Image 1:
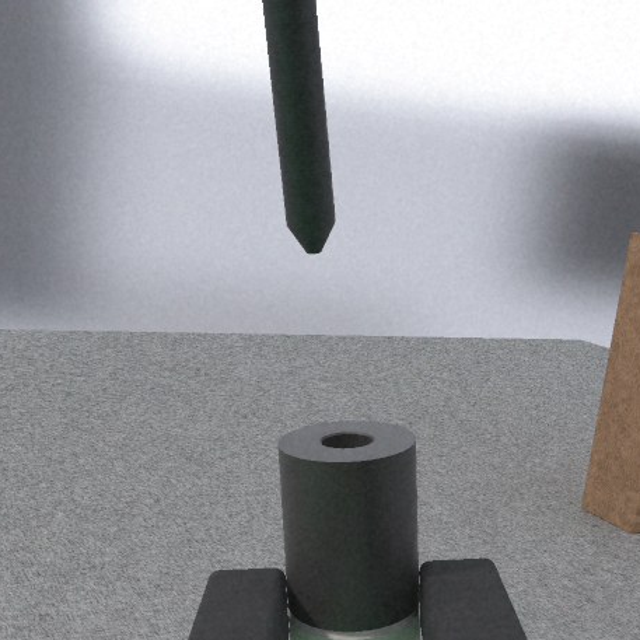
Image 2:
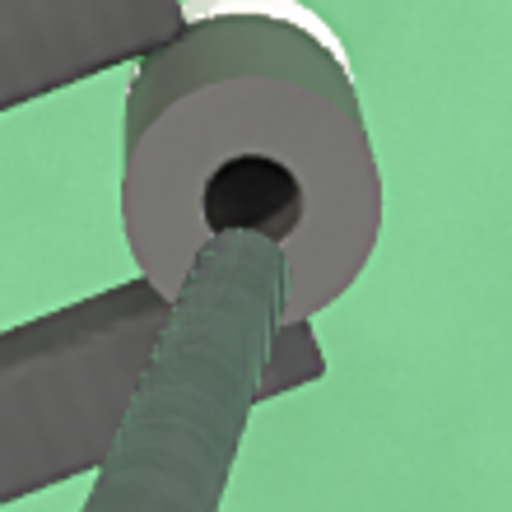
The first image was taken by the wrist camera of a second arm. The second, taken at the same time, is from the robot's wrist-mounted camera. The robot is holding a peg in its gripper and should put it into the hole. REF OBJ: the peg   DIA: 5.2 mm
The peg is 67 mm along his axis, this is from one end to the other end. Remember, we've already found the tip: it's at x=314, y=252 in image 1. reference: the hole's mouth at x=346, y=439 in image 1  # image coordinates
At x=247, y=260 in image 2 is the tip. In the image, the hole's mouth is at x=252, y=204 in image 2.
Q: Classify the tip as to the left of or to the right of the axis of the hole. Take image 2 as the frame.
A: Left

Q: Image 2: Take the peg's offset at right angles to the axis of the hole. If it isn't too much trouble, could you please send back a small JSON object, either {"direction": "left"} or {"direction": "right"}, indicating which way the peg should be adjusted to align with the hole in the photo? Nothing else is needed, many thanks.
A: {"direction": "right"}
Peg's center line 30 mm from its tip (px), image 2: x=172, y=453
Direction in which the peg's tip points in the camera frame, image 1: [0.08, 0.92, 0.39]
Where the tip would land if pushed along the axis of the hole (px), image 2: x=236, y=163

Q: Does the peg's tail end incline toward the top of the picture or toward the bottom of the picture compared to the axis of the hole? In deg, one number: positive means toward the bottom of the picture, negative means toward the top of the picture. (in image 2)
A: 0

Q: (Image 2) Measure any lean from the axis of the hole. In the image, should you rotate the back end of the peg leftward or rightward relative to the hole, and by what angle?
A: Rightward, 8°

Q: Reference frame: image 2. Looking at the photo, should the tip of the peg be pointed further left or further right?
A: It should be pointed further left.
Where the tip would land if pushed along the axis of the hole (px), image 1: x=323, y=440
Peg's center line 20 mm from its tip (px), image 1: x=294, y=50

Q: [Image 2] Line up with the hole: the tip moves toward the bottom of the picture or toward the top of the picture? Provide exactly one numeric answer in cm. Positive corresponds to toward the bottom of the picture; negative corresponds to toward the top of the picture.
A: +0.25
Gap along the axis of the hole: 2.08 cm
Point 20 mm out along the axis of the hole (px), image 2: x=264, y=302

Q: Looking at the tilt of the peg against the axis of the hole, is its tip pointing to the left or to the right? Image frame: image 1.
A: Right

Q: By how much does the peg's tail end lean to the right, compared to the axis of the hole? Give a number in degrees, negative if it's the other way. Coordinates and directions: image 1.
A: -3

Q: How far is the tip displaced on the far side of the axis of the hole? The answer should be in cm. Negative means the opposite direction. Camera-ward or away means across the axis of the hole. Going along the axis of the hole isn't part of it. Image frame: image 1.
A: +0.01
